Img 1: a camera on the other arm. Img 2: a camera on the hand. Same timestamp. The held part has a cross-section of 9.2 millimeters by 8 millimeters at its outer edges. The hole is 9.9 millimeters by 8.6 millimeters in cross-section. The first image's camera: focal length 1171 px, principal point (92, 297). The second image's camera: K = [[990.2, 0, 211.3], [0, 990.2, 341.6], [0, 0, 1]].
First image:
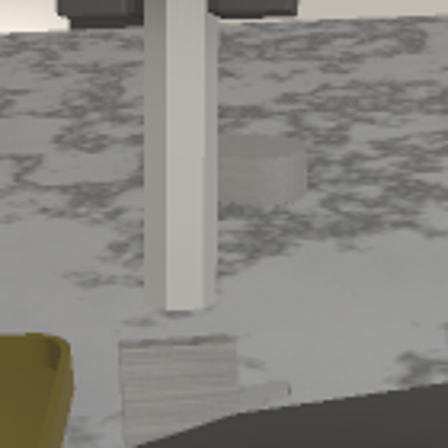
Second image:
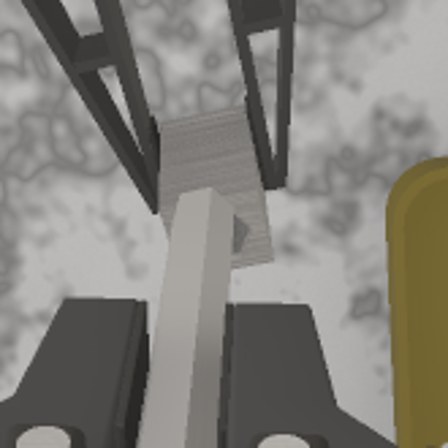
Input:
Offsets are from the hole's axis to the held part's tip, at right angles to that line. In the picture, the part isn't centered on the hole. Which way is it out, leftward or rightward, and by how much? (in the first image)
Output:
Rightward, 1.1 mm
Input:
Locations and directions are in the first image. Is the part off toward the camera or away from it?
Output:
toward
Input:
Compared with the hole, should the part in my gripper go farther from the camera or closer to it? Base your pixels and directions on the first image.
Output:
It should go farther from the camera.
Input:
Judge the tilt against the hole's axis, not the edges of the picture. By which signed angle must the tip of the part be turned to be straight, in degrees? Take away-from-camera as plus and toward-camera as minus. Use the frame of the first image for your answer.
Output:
-7°
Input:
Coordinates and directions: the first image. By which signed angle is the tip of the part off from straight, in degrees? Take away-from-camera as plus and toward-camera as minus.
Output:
+7°
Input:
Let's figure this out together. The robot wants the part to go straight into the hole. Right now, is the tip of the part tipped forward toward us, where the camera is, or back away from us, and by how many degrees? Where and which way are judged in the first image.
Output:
Back away from us, 7 degrees.
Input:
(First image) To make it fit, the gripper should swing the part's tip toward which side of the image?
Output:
Right
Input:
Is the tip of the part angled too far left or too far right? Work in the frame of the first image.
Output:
Too far left
